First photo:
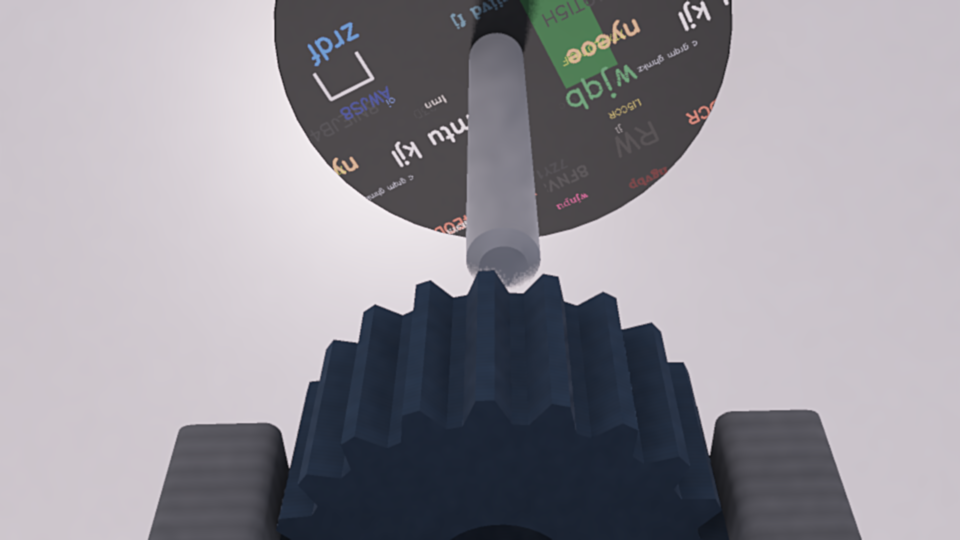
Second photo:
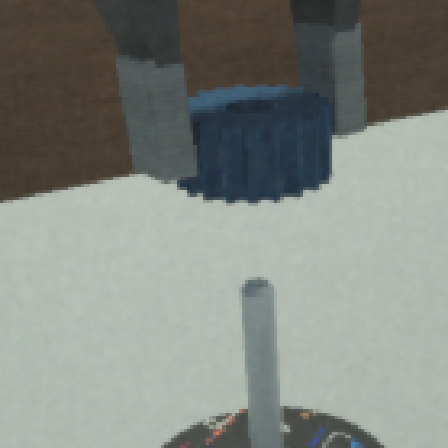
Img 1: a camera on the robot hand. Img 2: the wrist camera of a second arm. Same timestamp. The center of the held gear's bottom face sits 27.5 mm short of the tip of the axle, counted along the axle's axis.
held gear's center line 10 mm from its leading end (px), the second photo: (251, 132)
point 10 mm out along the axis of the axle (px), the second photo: (254, 245)
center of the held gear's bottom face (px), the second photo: (253, 175)
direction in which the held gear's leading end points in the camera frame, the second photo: [0.04, 0.89, 0.45]
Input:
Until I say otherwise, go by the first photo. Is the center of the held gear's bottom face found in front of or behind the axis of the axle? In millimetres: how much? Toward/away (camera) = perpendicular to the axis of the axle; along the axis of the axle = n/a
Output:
in front, 0.3 mm
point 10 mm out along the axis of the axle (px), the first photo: (505, 319)
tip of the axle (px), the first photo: (503, 266)
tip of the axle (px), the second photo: (256, 283)
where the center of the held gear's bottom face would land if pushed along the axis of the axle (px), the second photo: (260, 282)
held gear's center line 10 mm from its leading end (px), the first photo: (500, 514)
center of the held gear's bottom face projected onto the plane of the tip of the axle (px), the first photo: (496, 265)
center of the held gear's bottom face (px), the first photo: (500, 432)
